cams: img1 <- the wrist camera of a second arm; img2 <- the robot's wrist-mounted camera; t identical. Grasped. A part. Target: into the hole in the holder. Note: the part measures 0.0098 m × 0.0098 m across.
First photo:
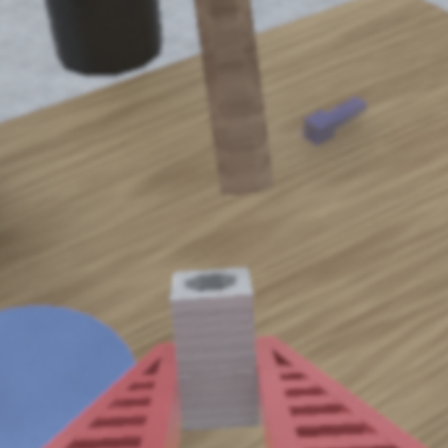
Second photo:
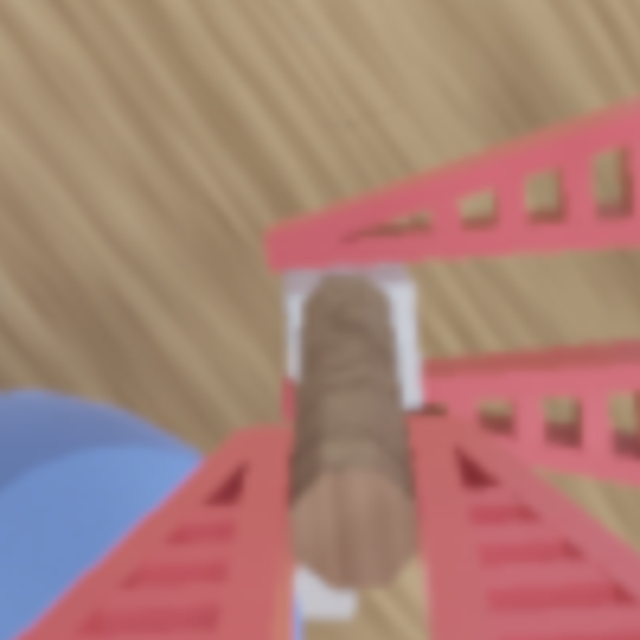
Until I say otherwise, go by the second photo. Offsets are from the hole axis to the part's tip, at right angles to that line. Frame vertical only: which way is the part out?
Toward the top

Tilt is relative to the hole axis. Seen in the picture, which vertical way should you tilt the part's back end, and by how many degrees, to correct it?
Up, 4°

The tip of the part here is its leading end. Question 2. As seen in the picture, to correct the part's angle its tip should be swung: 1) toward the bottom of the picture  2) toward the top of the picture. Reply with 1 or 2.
1

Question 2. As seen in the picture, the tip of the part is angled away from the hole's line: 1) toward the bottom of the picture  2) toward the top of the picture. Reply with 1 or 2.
2

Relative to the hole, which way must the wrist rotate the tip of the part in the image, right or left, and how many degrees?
Left, 2 degrees

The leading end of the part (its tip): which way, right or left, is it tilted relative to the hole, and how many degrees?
Right, 2°

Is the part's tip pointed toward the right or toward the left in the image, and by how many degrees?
Toward the right, 2°

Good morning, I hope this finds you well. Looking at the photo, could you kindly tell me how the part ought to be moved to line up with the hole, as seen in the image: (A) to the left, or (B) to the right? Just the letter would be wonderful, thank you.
B

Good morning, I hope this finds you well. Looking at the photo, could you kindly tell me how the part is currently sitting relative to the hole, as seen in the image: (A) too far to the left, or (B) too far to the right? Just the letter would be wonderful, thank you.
A

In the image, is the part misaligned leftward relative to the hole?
Yes
